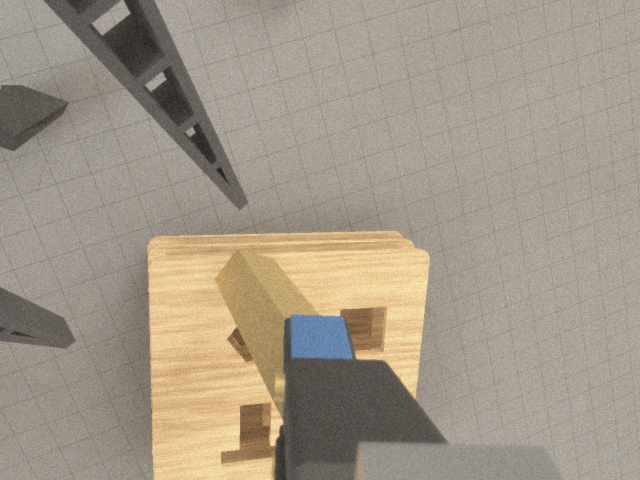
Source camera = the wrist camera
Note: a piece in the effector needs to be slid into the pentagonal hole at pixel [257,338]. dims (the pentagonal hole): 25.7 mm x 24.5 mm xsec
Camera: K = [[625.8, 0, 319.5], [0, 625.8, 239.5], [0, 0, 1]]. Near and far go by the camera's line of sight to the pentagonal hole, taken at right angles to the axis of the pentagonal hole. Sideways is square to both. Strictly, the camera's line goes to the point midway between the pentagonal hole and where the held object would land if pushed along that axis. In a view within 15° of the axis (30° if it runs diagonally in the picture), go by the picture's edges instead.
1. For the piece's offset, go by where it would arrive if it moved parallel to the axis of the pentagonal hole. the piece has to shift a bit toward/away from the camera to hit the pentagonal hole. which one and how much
away, 33.6 mm
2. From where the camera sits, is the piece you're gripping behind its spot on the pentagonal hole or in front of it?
In front
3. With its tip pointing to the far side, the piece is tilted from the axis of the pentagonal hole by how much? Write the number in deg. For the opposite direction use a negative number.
-1
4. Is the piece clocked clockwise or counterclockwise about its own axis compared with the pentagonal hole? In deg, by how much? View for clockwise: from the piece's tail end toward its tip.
0°
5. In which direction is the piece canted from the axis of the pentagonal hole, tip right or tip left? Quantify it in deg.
Left, 3°
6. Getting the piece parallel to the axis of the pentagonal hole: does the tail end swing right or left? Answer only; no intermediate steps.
Left
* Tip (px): (246, 277)
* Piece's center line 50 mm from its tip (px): (278, 328)
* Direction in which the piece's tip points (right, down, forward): [-0.31, -0.27, 0.91]
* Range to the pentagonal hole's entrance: 27.7 cm
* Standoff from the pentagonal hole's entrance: 14.7 mm
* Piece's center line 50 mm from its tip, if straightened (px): (271, 328)
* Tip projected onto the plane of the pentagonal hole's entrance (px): (241, 266)
